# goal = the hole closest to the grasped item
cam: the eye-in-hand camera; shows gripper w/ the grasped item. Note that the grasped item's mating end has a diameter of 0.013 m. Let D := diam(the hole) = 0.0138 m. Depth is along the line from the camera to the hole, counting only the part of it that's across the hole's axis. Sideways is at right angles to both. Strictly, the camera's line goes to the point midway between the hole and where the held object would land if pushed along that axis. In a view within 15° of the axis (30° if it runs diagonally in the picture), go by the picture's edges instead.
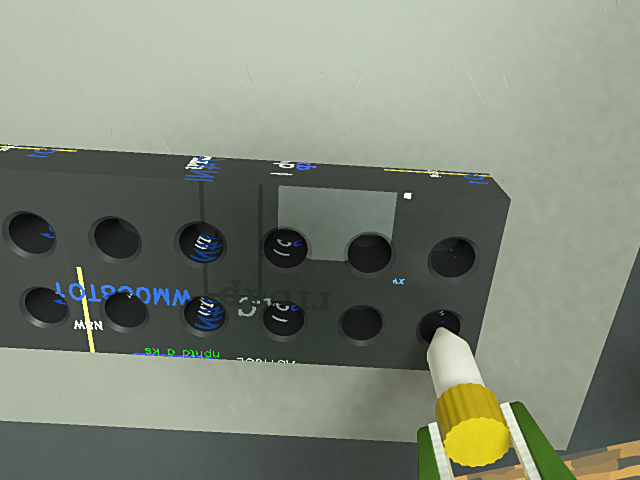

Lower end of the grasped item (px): (441, 331)
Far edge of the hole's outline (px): (445, 346)
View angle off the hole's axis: 37 degrees
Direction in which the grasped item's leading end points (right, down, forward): [0.01, -0.44, 0.90]
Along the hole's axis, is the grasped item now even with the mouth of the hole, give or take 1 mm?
No
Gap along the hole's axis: 6.0 mm
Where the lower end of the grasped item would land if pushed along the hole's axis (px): (437, 320)
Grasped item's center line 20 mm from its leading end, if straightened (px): (454, 372)
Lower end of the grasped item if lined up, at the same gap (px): (444, 341)
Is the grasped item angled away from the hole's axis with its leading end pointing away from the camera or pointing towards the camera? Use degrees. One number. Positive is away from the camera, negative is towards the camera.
0
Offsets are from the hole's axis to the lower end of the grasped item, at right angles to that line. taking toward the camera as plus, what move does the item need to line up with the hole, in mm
-4.0 mm
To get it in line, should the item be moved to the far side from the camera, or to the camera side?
To the far side from the camera, 4.0 mm.
